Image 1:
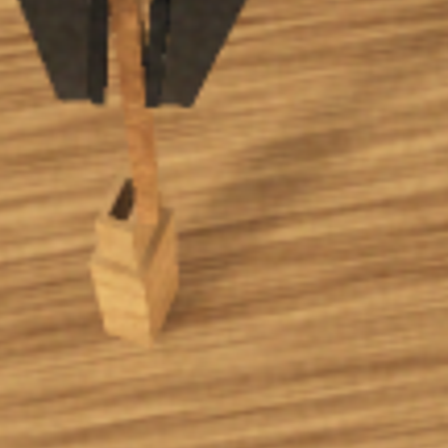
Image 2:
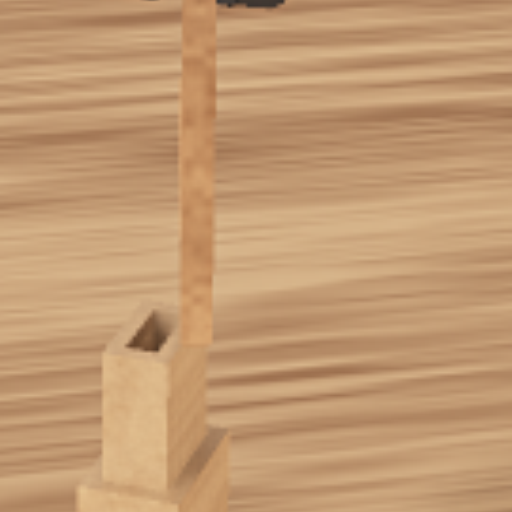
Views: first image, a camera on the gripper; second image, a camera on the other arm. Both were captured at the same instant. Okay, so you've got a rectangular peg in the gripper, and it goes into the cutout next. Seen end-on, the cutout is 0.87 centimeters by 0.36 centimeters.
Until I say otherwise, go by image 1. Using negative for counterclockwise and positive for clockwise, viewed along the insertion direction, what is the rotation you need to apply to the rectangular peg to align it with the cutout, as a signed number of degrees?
+20.2°
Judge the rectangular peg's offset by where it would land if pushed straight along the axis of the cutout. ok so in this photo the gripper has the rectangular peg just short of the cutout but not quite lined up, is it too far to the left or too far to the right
too far to the right
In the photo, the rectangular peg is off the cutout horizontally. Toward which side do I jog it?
The left side
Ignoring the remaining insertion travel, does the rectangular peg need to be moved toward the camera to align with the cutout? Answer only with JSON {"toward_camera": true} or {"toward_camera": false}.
{"toward_camera": false}
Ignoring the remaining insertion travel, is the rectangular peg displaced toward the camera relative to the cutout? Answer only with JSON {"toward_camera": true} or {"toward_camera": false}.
{"toward_camera": true}
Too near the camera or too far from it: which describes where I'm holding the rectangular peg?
Too near the camera.
